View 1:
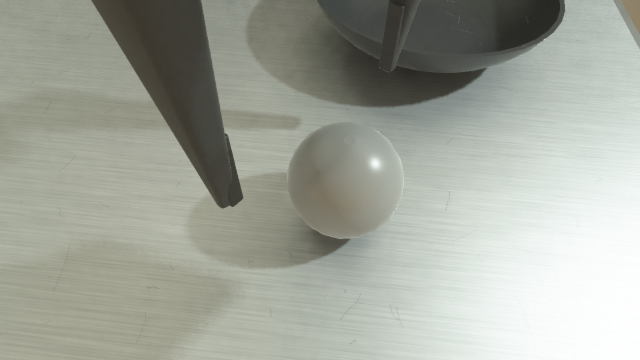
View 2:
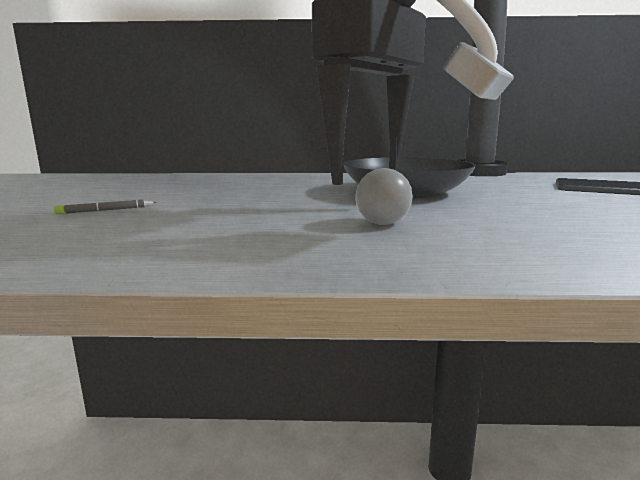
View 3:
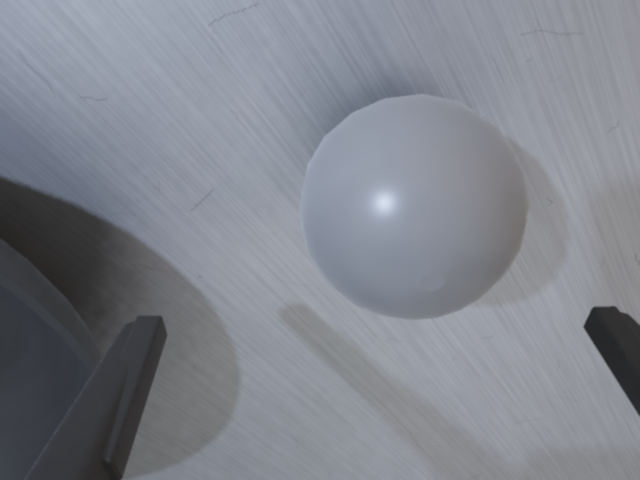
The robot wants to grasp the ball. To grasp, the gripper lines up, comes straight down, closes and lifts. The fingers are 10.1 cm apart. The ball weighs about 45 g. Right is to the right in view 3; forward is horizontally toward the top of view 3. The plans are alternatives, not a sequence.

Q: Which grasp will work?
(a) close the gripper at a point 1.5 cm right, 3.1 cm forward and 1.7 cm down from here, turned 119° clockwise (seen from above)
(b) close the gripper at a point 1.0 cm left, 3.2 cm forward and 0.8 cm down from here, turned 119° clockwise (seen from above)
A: (a)

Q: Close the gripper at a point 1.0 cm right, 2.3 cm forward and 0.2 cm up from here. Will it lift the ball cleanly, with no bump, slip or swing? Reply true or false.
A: false

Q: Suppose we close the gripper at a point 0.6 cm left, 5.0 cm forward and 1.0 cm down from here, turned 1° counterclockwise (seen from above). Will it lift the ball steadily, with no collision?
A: No.

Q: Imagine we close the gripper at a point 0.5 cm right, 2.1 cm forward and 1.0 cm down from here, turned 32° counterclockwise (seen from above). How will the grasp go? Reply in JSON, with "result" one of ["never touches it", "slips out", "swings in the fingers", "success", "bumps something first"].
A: {"result": "success"}

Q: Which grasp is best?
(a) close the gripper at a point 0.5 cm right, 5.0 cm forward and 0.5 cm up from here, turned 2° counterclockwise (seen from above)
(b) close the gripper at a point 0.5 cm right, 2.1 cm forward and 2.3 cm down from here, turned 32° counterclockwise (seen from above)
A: (b)
